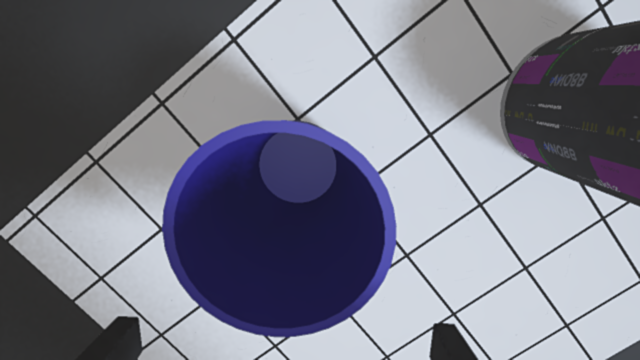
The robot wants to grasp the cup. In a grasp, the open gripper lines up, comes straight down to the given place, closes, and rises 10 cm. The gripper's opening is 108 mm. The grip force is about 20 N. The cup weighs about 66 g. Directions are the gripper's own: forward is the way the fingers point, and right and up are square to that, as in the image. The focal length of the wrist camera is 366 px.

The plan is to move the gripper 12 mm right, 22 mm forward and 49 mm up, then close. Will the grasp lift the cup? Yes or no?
Yes
